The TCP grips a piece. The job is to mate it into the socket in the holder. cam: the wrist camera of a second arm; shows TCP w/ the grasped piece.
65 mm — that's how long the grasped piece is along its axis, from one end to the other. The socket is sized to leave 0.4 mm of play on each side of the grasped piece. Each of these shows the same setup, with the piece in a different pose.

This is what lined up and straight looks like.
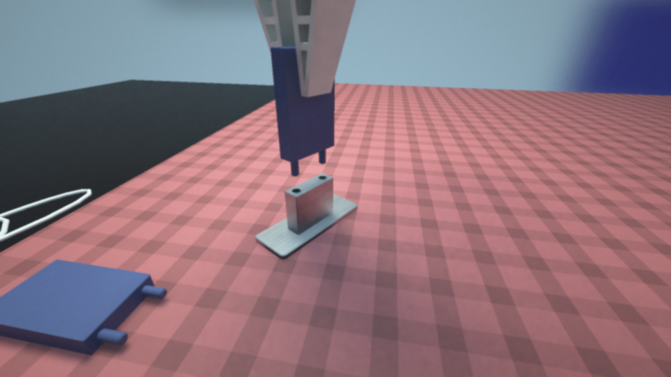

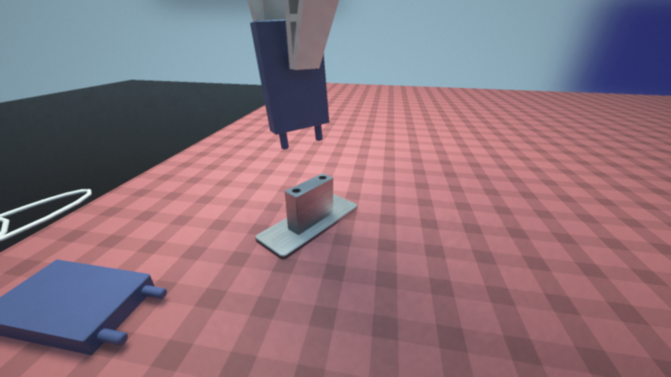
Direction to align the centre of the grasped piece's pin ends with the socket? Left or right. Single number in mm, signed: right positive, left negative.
3.4

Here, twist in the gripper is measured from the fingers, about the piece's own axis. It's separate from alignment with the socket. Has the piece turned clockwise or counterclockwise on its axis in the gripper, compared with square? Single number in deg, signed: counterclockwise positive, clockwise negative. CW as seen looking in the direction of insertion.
-19

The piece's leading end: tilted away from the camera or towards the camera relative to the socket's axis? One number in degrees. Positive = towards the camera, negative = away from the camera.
1

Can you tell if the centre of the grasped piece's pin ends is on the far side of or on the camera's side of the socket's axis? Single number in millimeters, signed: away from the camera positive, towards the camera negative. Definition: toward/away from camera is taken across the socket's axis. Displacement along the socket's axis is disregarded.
11.1

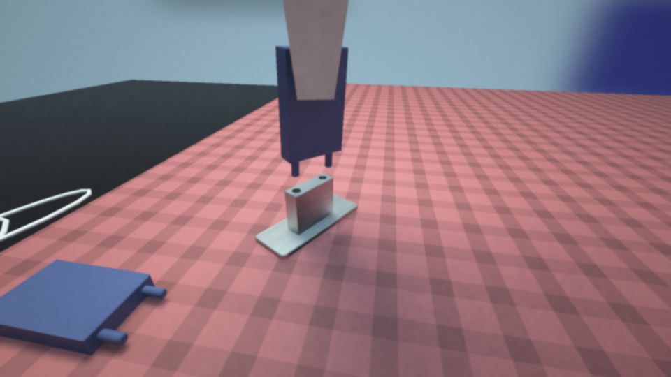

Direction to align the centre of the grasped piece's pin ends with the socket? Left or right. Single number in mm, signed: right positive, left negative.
-1.7

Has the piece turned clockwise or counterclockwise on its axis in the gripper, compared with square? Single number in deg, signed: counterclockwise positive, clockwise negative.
29

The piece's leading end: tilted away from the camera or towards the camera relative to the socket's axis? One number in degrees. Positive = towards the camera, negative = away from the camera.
-2

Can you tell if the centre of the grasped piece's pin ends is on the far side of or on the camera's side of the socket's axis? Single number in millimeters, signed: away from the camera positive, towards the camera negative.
-3.6

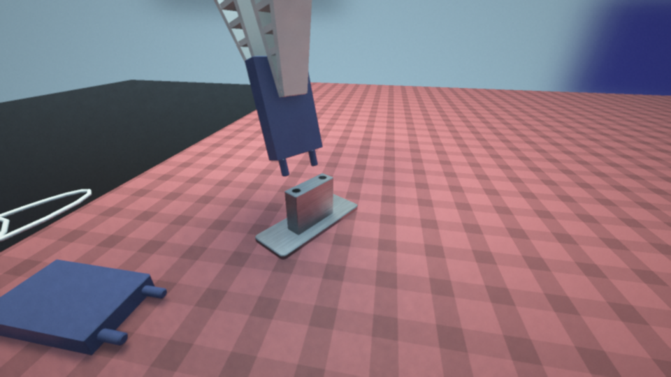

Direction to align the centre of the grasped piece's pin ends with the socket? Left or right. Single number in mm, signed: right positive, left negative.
5.2

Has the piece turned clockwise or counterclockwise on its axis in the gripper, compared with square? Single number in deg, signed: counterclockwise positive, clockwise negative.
-4

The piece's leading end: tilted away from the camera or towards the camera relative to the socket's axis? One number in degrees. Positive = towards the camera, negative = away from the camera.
14

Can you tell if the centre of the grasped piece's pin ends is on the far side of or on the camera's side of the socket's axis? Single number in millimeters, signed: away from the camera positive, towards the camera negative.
6.0

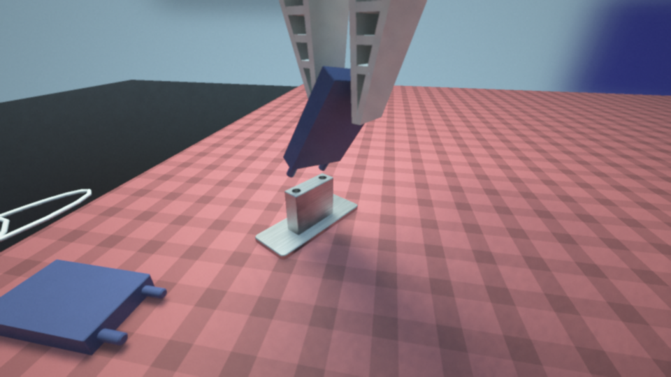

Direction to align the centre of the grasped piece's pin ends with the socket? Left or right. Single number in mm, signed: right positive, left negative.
1.9

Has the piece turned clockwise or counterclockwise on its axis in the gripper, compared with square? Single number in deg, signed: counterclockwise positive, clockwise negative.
-10

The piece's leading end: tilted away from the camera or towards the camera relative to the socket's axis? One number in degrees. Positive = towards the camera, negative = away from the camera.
-22

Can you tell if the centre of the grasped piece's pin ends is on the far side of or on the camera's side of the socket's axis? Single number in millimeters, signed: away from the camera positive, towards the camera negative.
-2.9

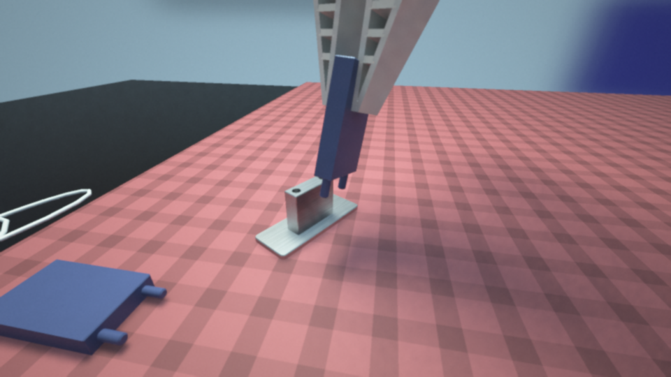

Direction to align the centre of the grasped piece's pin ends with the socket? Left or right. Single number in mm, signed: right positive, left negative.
-13.2

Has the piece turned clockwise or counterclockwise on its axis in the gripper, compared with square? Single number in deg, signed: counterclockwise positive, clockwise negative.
15

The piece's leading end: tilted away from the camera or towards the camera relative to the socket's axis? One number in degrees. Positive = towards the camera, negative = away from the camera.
12

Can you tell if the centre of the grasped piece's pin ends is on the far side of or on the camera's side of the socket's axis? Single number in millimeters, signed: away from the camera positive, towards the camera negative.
-20.7

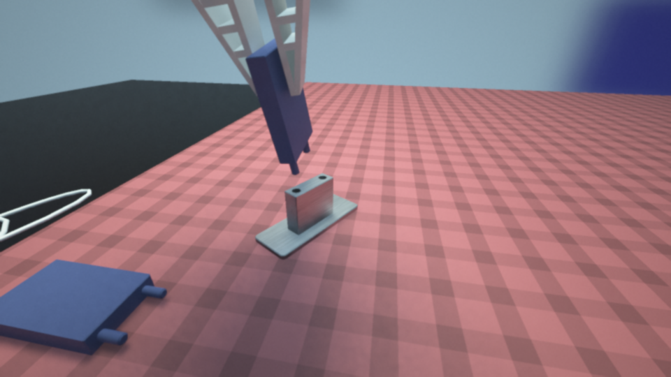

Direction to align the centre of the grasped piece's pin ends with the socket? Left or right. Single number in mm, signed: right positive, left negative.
4.5

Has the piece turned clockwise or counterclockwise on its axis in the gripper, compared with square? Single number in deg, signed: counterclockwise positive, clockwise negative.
-9

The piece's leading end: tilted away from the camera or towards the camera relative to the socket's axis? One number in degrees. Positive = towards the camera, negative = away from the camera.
-9

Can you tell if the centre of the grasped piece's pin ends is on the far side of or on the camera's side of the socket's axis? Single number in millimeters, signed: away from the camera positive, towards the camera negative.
5.3

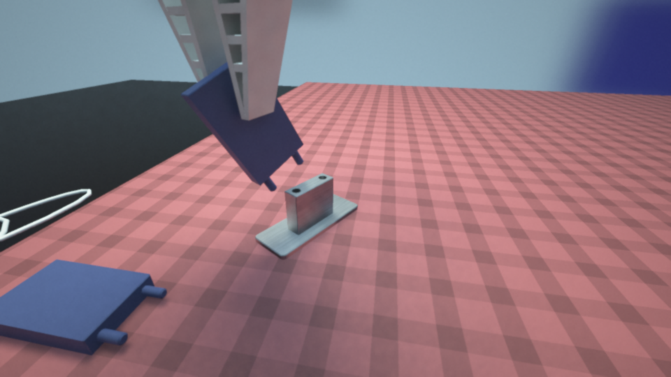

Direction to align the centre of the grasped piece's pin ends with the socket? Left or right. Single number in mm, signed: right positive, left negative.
13.1

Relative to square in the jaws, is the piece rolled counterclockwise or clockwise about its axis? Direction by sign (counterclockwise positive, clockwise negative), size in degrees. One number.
-14

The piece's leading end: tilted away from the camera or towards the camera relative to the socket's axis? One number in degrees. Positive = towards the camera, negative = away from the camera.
-12

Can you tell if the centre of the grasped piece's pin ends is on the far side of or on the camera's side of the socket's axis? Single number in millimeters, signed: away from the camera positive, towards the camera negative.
-2.6
